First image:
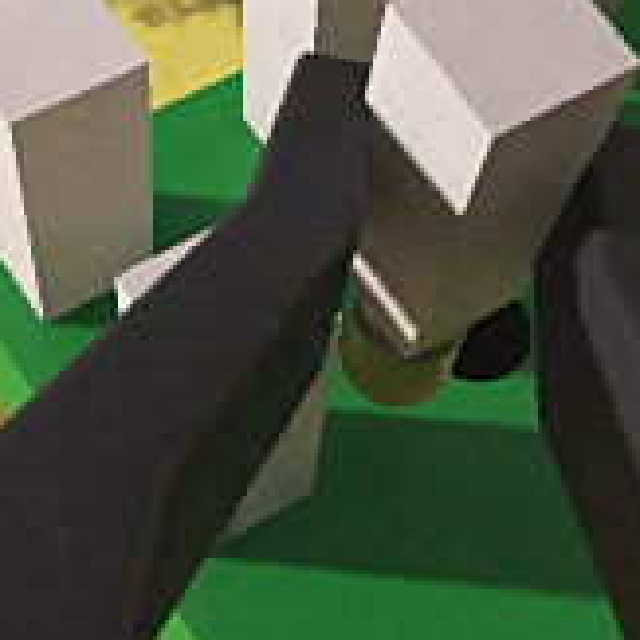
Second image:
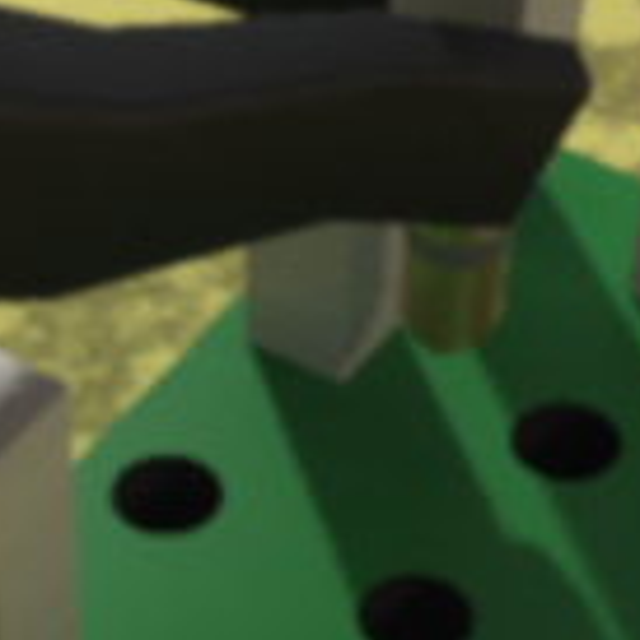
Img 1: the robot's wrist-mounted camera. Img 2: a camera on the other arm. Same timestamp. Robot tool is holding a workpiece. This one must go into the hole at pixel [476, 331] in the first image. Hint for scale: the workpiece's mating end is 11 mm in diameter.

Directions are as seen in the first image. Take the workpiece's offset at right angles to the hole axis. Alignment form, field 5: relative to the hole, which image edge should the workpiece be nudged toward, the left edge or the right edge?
Right edge
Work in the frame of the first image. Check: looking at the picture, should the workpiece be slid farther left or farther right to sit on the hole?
Farther right
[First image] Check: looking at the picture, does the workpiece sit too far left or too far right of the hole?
Too far left
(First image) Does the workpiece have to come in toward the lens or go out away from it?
out
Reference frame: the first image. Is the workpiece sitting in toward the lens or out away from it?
in
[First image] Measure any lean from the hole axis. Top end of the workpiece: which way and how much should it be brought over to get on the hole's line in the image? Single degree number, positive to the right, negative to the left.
-4°
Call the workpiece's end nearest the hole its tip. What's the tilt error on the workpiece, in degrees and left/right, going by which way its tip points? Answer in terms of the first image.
4° left
